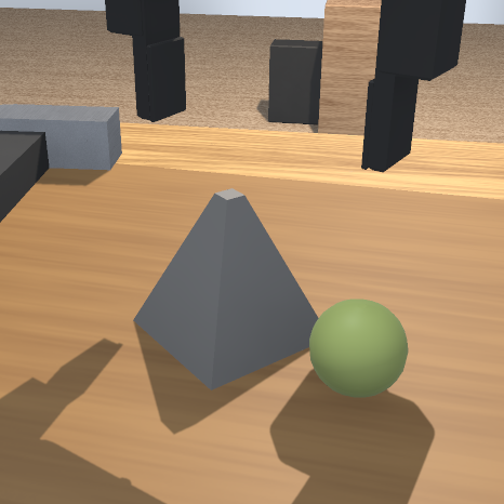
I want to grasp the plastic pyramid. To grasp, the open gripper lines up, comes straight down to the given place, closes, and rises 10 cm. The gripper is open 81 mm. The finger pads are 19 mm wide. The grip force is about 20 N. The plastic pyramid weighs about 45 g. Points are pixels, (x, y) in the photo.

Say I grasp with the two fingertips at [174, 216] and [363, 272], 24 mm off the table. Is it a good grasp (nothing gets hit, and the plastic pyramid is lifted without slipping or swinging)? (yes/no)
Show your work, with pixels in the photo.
Way in: clear.
The fingers overlap it by 9 mm from their tips.
They meet a corner or a slope.
That's too steep for friction to hold.
Answer: no
